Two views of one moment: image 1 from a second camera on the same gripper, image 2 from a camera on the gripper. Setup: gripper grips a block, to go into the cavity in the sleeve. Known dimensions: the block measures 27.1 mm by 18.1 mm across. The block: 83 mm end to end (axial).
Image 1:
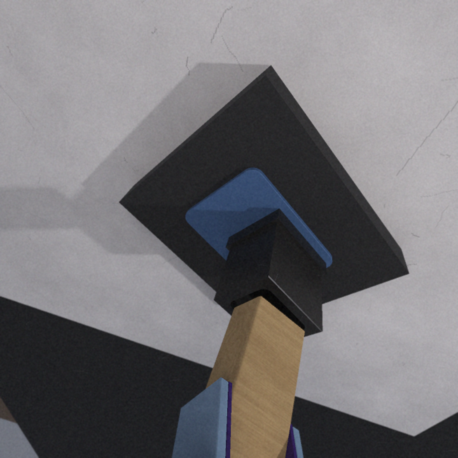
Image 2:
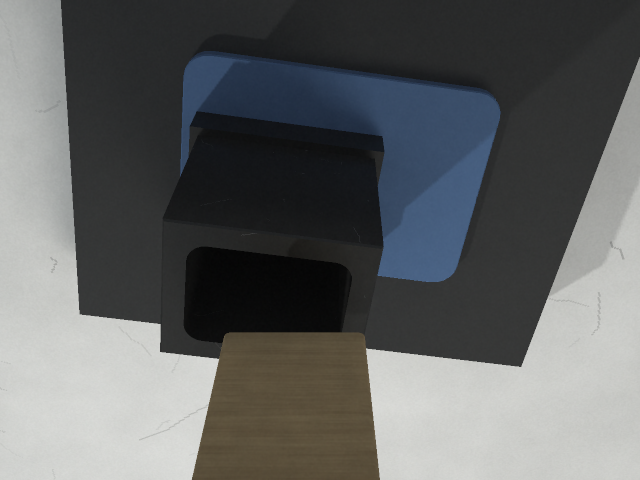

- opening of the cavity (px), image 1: (267, 316)
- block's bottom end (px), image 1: (269, 318)
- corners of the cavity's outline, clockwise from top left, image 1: (227, 303), (266, 286), (308, 329), (268, 341)
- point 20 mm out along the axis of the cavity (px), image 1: (262, 353)
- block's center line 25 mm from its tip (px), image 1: (255, 373)
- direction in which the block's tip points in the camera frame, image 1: [0.30, -0.64, 0.71]
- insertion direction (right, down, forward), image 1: [0.21, -0.59, 0.78]
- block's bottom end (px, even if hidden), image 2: (295, 369)
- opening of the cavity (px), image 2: (265, 303)
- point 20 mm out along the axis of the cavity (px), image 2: (255, 370)
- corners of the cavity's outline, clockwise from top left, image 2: (186, 244), (354, 265), (337, 356), (182, 338)
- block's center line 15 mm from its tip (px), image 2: (292, 419)
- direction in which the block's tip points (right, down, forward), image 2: [0.00, -0.42, 0.91]
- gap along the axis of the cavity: 0.0097 m
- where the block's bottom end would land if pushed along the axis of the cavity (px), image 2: (297, 337)
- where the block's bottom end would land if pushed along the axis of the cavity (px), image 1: (271, 301)
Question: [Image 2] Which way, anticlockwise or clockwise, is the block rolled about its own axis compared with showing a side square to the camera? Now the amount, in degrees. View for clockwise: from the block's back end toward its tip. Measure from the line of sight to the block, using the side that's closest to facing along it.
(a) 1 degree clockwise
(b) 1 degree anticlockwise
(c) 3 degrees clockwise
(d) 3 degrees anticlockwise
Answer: d
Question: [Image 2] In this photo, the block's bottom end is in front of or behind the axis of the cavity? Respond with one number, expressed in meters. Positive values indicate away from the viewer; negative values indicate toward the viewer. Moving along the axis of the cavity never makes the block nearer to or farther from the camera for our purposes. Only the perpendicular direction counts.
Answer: 0.0082
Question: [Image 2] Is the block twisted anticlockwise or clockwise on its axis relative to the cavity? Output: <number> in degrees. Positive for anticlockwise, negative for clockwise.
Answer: 8
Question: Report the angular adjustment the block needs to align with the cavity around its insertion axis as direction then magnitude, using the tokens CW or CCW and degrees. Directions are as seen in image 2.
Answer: CW 8
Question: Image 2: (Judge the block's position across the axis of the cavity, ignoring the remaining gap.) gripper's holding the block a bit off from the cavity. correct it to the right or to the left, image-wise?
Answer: to the left
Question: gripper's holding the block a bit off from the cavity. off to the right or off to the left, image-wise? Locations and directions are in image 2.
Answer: to the right
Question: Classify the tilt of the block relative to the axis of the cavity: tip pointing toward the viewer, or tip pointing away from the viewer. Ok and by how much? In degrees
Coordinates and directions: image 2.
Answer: 7 degrees away
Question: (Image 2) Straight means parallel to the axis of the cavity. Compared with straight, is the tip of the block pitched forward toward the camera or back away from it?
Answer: The tip is pitched back away from the camera.
